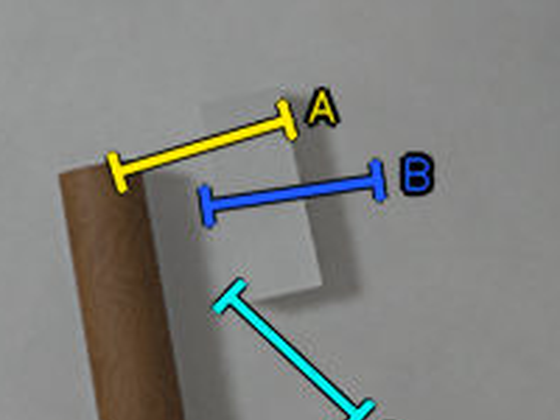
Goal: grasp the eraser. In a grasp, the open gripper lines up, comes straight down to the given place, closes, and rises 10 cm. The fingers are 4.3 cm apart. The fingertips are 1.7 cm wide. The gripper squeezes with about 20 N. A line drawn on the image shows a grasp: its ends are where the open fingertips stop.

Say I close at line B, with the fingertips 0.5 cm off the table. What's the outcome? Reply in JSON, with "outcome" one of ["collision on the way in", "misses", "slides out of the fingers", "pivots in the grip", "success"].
{"outcome": "success"}
